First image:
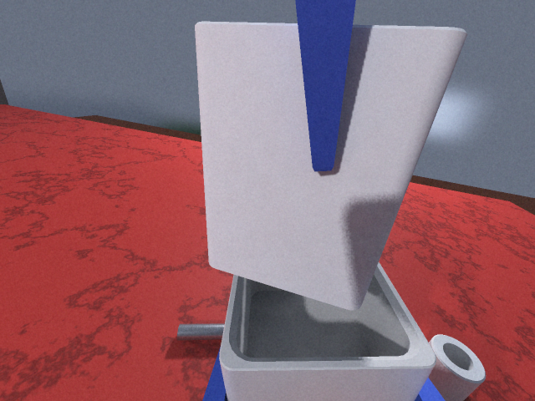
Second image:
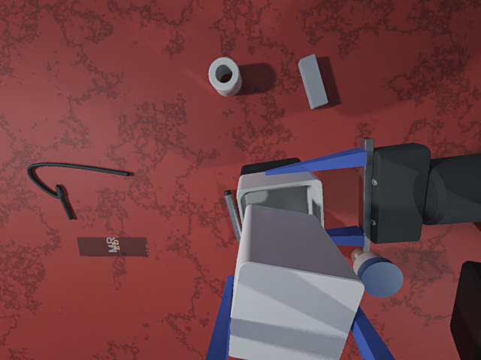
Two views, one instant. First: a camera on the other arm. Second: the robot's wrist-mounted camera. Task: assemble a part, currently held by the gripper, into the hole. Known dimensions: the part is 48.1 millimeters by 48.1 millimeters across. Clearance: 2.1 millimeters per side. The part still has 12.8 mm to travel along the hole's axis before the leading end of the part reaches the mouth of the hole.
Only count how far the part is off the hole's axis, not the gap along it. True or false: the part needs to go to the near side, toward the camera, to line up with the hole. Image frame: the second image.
True
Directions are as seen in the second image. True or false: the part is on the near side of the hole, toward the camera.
False
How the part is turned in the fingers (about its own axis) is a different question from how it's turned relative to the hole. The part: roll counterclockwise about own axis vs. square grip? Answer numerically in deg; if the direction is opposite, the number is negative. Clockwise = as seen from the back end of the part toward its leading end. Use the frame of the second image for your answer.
-10
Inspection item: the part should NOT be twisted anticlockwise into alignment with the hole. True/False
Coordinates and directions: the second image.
False
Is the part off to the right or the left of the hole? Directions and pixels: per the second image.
It's off to the left.
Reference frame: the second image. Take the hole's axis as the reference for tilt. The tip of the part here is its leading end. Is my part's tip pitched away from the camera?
Yes.
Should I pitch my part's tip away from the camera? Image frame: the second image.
No.
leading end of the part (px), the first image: (293, 241)
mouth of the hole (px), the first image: (311, 280)
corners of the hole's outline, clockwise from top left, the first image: (248, 239), (356, 238), (420, 351), (233, 354)
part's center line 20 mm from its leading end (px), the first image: (301, 195)
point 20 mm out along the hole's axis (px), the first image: (315, 237)
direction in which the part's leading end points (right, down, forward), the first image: [-0.08, 0.88, 0.46]
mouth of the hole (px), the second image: (282, 222)
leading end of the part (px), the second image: (275, 240)
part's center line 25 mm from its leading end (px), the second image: (279, 263)
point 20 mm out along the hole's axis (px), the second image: (286, 238)
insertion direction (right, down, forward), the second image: [0.04, -0.33, 0.94]
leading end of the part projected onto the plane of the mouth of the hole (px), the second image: (273, 230)
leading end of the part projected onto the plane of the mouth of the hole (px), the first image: (292, 267)
